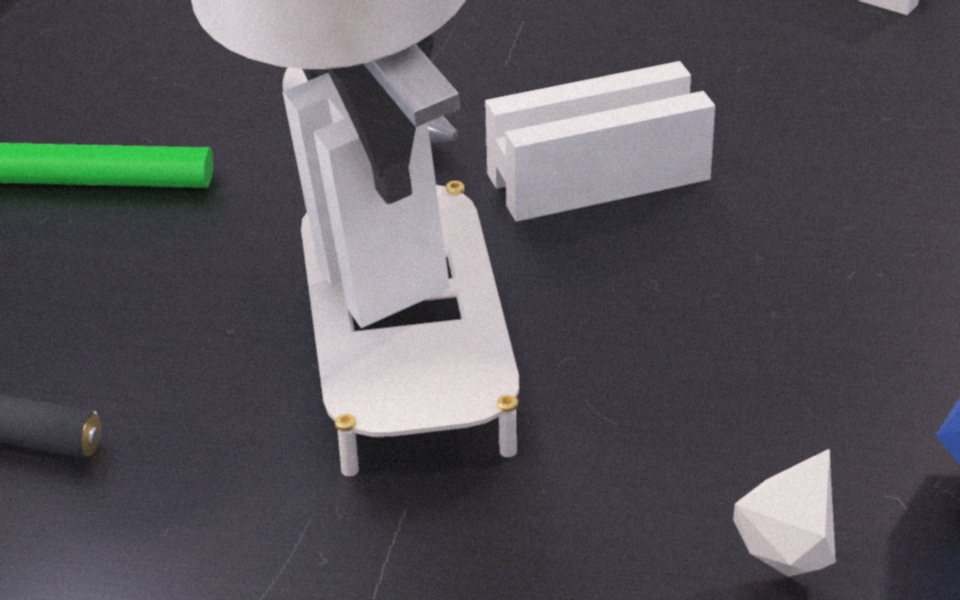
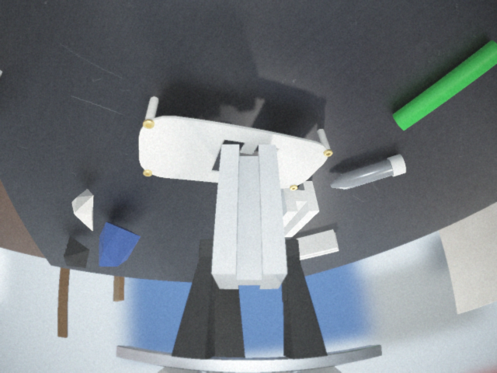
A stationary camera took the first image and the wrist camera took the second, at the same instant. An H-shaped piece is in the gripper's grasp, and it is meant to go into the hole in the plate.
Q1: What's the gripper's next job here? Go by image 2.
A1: Swing the H-shaped piece's rear end 5 deg to the right and 7 deg away from the viewer, pivoting on its tip. Roll it 20 deg clockwise, as seen from its rear end. Move the H-shaped piece 3.7 mm to the left and 4.4 mm away from the viewer. Then guide it straight in.
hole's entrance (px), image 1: (401, 290)
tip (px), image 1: (383, 277)
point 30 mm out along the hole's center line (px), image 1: (397, 213)
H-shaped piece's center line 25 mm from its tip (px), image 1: (373, 221)
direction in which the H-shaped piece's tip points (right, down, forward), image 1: [0.08, 0.69, 0.72]
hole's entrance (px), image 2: (242, 161)
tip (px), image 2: (248, 162)
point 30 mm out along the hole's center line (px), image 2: (247, 203)
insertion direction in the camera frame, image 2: [-0.09, -0.89, 0.46]
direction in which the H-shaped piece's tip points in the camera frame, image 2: [0.00, -0.83, 0.56]
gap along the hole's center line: 4.5 mm
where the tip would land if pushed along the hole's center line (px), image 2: (248, 156)
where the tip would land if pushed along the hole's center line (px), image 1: (384, 288)
